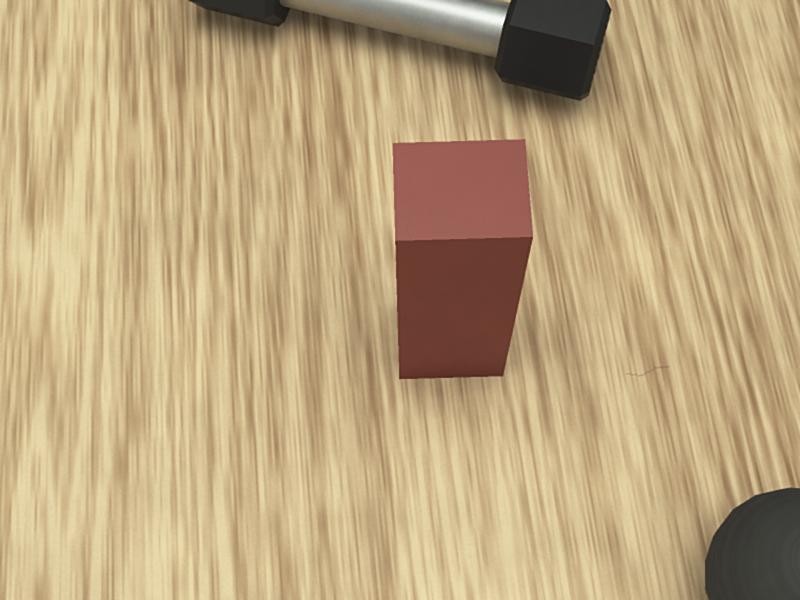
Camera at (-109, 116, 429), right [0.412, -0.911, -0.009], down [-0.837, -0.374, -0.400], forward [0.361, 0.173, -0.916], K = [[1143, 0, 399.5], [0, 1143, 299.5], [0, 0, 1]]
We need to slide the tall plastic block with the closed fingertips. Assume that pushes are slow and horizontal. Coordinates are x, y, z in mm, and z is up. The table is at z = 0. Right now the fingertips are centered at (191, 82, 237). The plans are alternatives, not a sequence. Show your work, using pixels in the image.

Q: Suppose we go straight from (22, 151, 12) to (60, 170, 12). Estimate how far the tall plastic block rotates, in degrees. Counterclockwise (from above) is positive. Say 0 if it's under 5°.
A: Center of mass: (454, 273)
Path: (469, 415) to (463, 314)
Looking along the push, its line passes 6 mm right of the center of mass.
Pushing on the right turns it counterclockwise.
Answer: 55

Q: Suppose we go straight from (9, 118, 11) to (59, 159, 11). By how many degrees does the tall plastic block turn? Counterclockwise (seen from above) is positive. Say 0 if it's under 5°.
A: Center of mass: (454, 273)
Path: (537, 482) to (488, 327)
Looking along the push, its line passes 15 mm right of the center of mass.
Pushing on the right turns it counterclockwise.
Answer: 38
